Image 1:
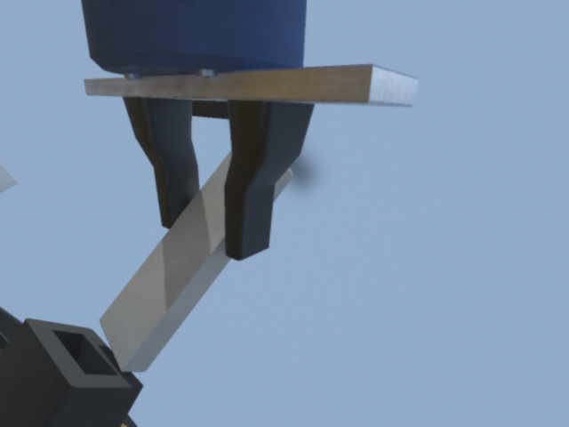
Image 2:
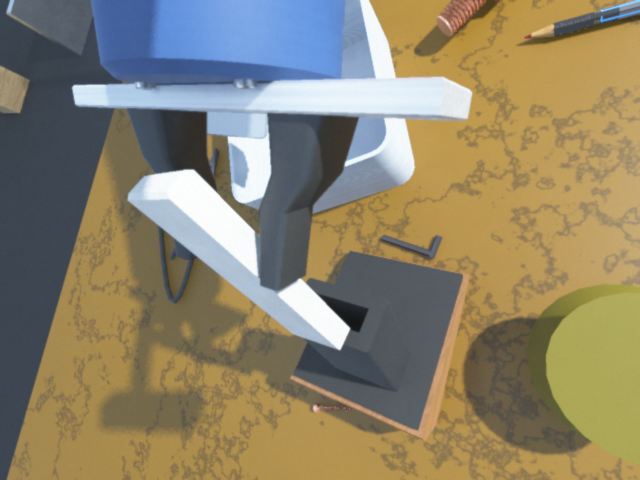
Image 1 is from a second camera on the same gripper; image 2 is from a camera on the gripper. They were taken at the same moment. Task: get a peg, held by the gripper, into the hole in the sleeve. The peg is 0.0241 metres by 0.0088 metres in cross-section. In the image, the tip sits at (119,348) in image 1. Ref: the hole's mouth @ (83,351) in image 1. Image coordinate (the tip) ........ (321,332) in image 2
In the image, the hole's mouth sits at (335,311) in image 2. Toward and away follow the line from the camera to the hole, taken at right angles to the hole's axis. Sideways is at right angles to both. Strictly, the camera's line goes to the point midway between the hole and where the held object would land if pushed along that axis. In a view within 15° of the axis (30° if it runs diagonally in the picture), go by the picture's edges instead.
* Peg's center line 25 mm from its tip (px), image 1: (165,287)
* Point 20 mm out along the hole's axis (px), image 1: (120,292)
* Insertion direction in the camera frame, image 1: [-0.46, 0.86, -0.21]
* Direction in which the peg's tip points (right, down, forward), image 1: [-0.60, 0.80, -0.06]
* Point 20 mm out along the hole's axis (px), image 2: (318,289)
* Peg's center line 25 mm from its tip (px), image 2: (286,300)
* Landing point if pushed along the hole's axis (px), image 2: (324,335)
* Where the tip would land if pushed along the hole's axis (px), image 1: (114,355)
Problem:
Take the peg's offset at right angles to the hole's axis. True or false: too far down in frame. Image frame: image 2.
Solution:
True
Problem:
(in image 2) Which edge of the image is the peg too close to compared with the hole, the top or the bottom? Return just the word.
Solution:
bottom
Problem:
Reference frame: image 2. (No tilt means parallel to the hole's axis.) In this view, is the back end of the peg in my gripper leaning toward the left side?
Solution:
Yes
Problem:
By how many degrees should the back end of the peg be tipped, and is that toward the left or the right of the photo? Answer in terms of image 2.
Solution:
10°, toward the right.
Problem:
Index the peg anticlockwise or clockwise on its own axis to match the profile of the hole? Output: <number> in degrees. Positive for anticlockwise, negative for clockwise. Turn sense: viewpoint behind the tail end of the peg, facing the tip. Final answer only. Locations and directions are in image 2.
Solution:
1
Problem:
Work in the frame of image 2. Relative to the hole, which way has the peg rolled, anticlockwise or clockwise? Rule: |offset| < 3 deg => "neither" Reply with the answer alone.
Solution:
neither
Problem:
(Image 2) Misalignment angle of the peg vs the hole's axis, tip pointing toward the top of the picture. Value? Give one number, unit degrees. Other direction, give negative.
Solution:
-7
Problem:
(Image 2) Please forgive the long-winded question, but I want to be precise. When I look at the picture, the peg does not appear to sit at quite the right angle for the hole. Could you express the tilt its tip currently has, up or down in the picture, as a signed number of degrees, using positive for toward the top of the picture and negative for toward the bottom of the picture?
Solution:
-7°
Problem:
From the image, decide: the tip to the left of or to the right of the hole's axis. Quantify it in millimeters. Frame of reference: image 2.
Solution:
5 mm left
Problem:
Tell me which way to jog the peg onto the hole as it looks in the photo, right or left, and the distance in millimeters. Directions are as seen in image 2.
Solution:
Right, 5 millimeters
